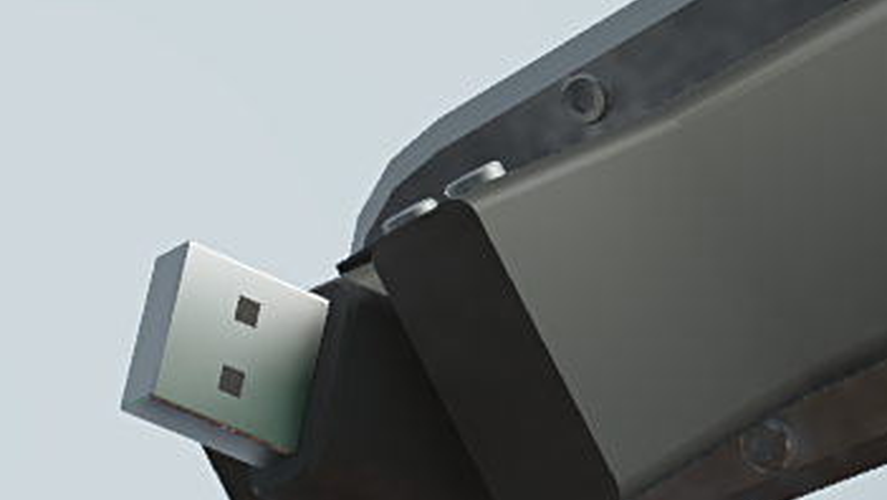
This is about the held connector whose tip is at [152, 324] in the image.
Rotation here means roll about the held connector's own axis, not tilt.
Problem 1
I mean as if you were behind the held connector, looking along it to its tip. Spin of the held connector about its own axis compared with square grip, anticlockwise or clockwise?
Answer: Anticlockwise
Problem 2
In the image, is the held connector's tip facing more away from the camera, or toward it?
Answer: Toward
